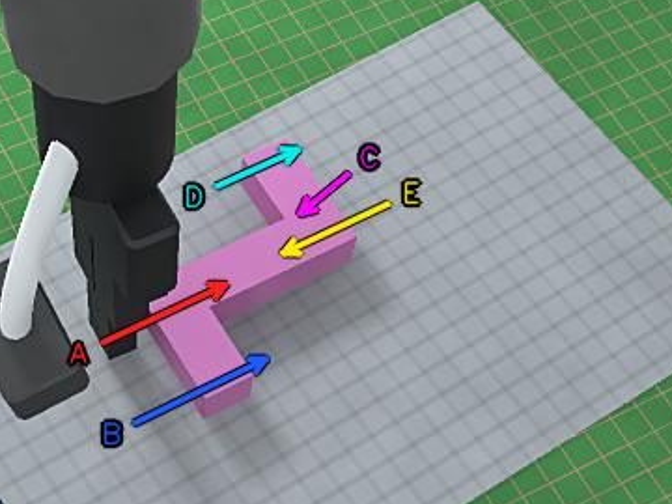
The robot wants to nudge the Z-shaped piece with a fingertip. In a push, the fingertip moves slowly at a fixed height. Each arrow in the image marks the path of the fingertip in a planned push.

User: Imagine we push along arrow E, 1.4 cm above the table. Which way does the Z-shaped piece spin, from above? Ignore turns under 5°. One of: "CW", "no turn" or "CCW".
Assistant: no turn
